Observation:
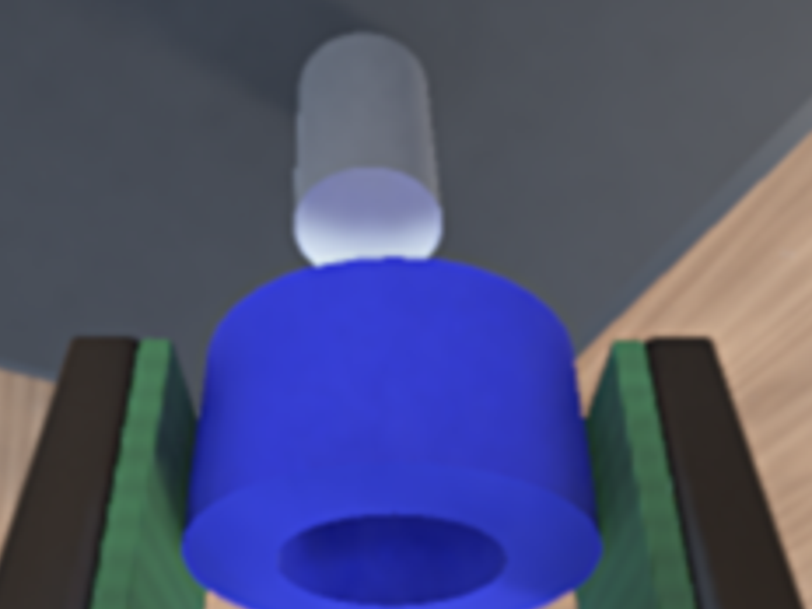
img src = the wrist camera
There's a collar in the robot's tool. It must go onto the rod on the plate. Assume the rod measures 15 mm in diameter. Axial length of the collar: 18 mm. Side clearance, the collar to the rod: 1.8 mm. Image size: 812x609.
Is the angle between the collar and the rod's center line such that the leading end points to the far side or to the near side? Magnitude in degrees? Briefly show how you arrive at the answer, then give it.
If it were straight, the collar would be seen about 51° from end-on
It's seen about 55° from end-on
Its back end leans 55 - 51 = 4° to the far side, so its leading end points to the near side
Answer: Near side, 4°

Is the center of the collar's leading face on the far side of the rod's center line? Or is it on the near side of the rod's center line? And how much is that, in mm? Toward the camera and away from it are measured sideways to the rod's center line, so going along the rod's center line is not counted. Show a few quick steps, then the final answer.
Leading end at (390, 379), rod at (368, 227)
Gap along the axis ≈ 18.6 mm
Pushed straight on, it lands at (383, 241)
Its miss has a component of 14.7 px to the far side
Scale that way ≈ 7.36 px/mm
Offset = 14.7 / 7.36 = 2.0 mm
Answer: Far side, 2.0 mm

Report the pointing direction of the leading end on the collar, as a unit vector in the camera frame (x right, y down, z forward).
[0.00, -0.85, 0.53]
